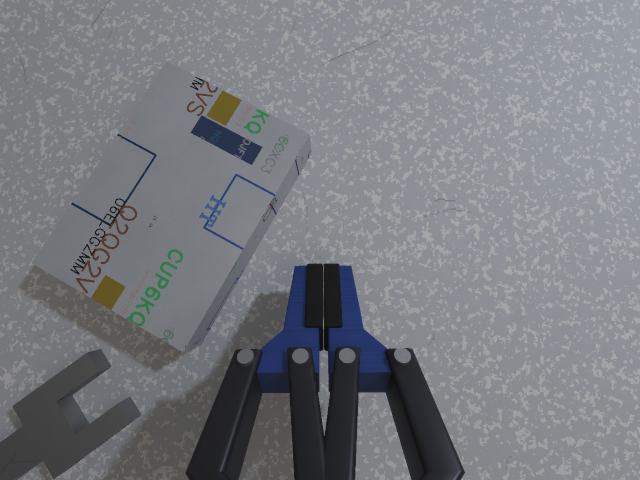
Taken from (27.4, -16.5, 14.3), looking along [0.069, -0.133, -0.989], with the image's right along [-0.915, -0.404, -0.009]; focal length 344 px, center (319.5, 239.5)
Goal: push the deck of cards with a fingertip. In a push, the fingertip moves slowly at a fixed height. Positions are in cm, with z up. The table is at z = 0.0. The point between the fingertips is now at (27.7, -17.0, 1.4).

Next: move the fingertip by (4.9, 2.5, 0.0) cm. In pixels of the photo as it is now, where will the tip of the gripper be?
(173, 285)

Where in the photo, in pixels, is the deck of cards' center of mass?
(184, 203)

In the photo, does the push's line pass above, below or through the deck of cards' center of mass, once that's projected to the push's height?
Below it

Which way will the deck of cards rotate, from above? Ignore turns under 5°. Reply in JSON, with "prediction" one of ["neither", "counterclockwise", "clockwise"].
{"prediction": "clockwise"}

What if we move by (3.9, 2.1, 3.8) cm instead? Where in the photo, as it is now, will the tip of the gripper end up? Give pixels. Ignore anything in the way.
(154, 284)

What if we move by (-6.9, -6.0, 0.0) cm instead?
(553, 205)
